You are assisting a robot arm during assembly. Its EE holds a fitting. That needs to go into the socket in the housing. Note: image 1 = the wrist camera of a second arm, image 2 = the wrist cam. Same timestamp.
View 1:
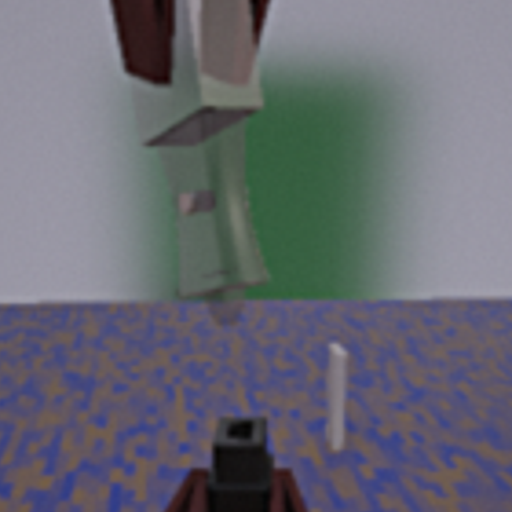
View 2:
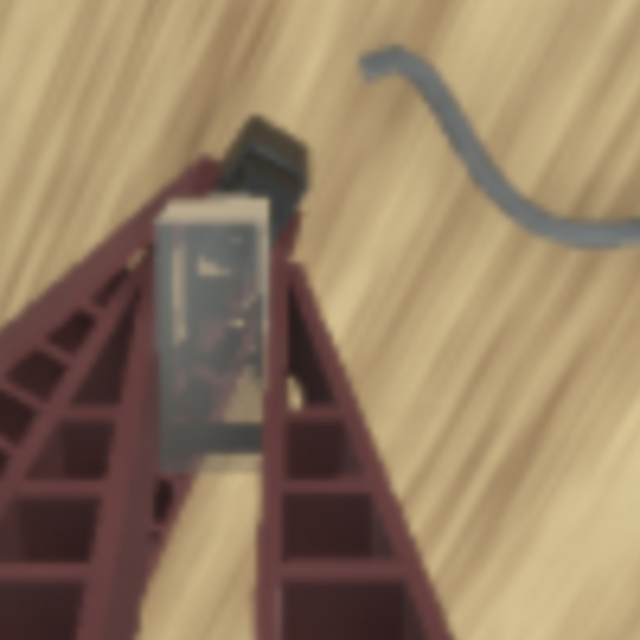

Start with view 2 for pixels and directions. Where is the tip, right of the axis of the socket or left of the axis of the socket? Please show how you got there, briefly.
Tip at (232,271), socket at (248,227)
Gap along the axis ≈ 20.0 mm
Pushed straight in, it lands at (238,220)
Its miss has a component of 10.9 px left
Scale that way ≈ 6.66 px/mm
Offset = 10.9 / 6.66 = 1.6 mm
=> left
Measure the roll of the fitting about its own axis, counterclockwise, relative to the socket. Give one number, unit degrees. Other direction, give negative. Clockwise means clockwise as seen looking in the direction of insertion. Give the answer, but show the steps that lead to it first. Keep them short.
Across its tip, its midline runs from (226,272) to (239,271)
Matched to the socket, that would run from (227,268) to (238,275)
So it's rolled about 33° counterclockwise
=> 33
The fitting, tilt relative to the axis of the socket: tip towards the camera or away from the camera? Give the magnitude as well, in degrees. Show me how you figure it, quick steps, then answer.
If it were straight, the fitting would be seen about 23° from end-on
It's seen about 8° from end-on
Its tail end leans 23 - 8 = 15° towards the camera, so its tip points away from the camera
=> away, 15°
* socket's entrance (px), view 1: (240,430)
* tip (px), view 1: (227,325)
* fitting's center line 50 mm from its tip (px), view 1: (184,33)
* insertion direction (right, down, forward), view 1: [0.00, 0.93, 0.38]
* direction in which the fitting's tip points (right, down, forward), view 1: [0.13, 0.98, 0.16]
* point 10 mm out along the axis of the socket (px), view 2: (246,252)
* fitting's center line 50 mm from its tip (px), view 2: (216,335)
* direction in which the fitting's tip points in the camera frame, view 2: [-0.02, -0.13, 0.99]
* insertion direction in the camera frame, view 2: [-0.01, -0.37, 0.93]
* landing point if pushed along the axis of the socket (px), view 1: (230,430)
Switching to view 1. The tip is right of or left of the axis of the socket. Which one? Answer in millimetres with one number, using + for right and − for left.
-1.9
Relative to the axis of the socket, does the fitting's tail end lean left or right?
left
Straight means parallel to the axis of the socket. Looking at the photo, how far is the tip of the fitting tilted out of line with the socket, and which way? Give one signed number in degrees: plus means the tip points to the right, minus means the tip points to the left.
7°
